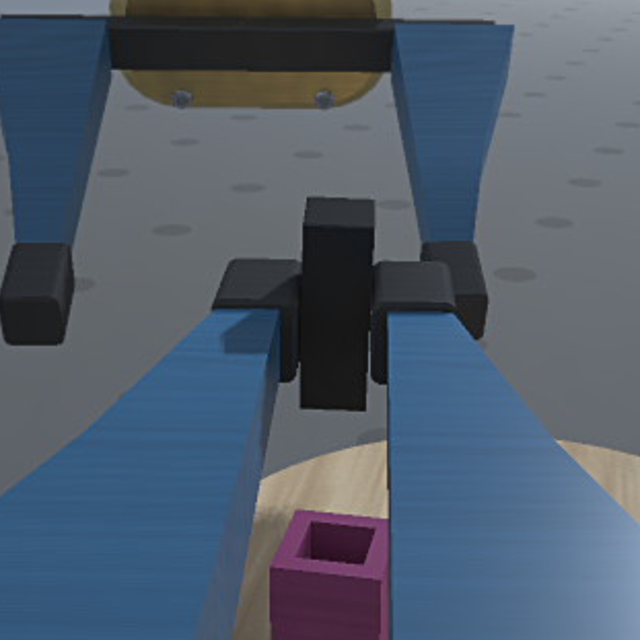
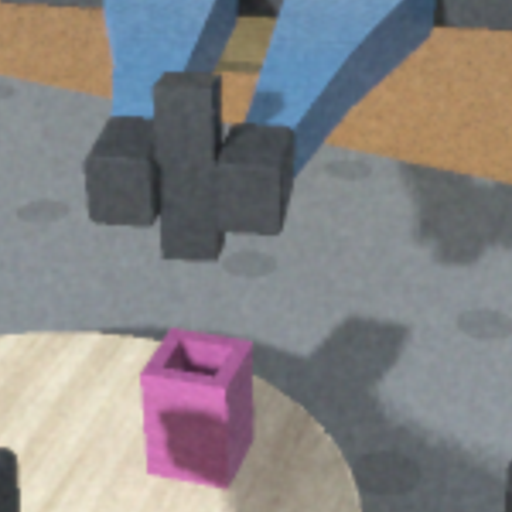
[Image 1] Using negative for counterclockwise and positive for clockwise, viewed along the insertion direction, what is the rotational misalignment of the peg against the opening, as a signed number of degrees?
-10°
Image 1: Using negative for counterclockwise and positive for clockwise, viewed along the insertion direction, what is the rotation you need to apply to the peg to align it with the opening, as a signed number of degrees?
+10°
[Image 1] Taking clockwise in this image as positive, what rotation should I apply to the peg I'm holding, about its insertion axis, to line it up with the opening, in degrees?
+10°
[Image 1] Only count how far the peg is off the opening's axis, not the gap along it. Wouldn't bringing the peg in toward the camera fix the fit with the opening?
Yes
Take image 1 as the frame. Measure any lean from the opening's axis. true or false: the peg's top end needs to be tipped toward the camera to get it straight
false
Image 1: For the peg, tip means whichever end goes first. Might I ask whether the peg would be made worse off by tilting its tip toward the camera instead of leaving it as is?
No
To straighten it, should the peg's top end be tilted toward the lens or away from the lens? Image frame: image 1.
Away from the lens, 8 degrees.
